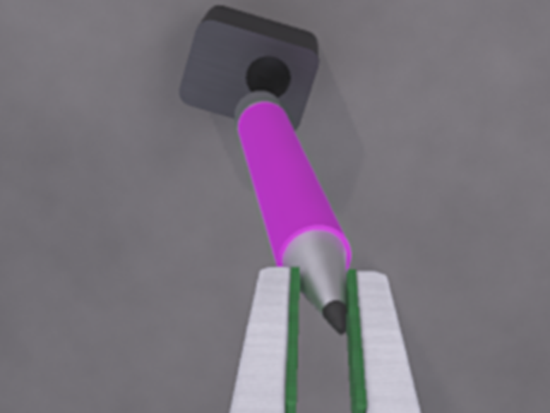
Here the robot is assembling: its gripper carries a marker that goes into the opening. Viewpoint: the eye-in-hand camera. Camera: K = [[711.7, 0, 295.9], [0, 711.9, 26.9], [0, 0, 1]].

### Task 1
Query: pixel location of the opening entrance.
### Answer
(268,77)
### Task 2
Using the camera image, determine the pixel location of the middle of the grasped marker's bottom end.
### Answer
(258,113)
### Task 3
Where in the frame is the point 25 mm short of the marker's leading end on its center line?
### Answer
(268,140)
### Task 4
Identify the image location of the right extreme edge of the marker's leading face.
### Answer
(279,116)
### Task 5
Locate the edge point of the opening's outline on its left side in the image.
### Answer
(245,73)
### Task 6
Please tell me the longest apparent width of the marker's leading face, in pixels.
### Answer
43
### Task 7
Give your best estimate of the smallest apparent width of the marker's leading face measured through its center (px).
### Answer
40
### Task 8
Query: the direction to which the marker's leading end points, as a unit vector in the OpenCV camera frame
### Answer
[-0.19, -0.24, 0.95]
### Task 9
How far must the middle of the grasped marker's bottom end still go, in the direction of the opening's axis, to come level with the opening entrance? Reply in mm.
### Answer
29.4 mm
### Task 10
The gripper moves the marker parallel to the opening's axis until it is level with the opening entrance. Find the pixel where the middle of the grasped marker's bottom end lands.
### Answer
(263,88)
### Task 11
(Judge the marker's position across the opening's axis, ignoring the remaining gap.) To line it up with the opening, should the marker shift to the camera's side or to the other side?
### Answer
the camera's side
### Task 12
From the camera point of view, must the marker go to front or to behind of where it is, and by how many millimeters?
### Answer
To front, 4.9 mm
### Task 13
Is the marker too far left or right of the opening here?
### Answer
left
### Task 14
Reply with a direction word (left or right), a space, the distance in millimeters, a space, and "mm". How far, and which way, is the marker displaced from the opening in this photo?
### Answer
left 1.1 mm
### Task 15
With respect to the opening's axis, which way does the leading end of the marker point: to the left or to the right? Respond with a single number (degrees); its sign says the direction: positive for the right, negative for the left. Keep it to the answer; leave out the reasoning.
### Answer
-12
